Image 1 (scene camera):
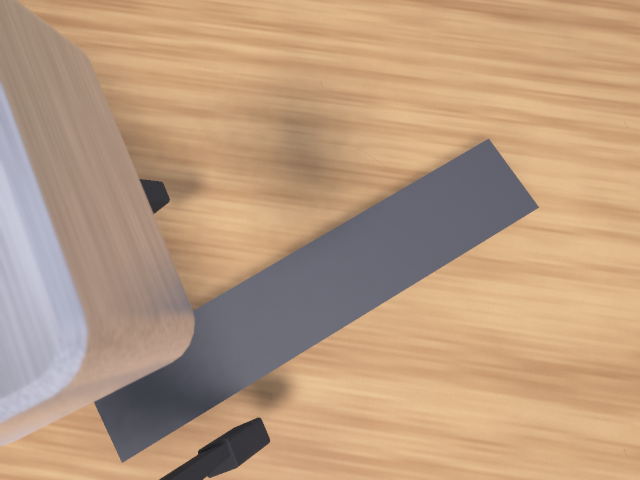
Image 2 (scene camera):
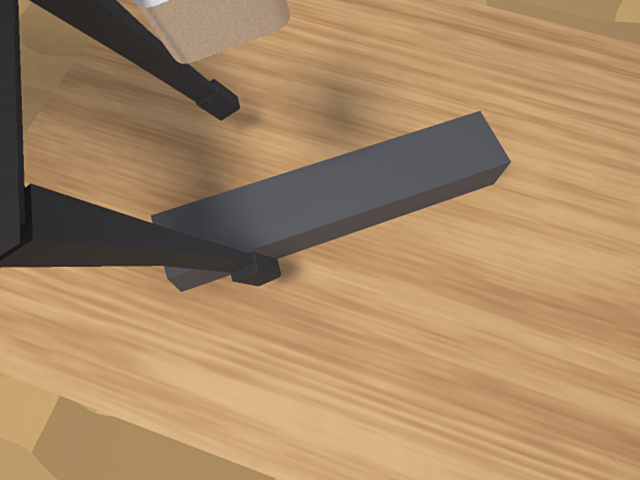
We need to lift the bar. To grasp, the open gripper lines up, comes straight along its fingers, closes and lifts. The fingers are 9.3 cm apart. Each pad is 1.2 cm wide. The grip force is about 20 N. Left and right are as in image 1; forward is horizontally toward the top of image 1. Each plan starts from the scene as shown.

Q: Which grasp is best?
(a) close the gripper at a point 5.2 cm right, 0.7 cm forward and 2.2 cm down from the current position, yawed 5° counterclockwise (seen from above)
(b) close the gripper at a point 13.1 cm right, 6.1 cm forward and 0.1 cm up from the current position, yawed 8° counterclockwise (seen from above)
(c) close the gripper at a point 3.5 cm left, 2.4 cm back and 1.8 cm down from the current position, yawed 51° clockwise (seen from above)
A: (a)

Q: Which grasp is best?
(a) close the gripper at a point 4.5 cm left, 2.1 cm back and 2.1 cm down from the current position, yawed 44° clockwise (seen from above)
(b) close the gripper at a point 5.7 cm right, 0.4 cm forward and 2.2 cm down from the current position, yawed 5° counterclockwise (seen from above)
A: (b)

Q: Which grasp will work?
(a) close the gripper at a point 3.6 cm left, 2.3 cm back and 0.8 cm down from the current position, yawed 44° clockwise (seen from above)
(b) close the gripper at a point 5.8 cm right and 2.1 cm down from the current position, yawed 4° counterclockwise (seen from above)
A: (b)

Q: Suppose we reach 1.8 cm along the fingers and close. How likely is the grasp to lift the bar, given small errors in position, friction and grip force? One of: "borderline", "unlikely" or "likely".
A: likely

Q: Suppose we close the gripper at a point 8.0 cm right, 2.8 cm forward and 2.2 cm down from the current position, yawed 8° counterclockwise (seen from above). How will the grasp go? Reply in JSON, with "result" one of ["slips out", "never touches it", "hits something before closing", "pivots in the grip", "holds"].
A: {"result": "holds"}

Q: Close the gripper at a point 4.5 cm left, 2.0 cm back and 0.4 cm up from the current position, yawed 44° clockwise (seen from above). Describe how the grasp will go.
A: The fingers miss it, and close on air.

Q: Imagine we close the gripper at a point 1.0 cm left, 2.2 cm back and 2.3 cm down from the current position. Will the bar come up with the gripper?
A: Yes
